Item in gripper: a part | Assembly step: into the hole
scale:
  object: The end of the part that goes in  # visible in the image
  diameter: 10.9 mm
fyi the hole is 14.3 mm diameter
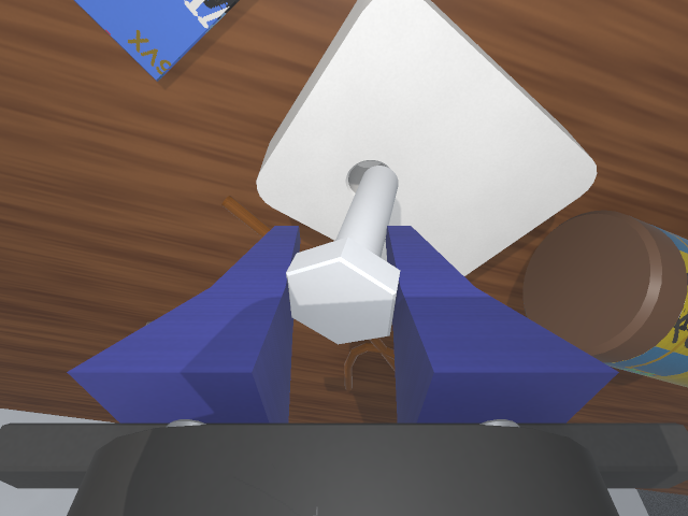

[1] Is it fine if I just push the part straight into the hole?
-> No. Swing the part's back end 11° to the right and 8° further from the camera, pivoting on its tip. Shift the part 3.3 mm to the left and 5.9 mm further from the camera. Then slide it straight in.

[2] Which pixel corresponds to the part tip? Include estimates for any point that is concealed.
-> (380, 180)

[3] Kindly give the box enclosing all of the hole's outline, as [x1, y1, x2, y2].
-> [348, 162, 391, 198]

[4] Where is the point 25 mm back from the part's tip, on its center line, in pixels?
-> (365, 226)

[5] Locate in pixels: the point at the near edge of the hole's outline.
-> (368, 162)

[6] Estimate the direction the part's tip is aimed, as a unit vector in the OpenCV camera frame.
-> [0.23, -0.59, 0.77]

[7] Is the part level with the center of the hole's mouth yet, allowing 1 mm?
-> No

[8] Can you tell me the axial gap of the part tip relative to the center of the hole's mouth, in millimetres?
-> 8.9

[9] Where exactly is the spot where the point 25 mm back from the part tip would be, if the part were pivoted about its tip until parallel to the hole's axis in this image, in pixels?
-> (385, 237)

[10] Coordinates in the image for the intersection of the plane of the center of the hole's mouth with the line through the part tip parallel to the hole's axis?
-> (379, 164)

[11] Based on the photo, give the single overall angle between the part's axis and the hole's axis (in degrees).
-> 14
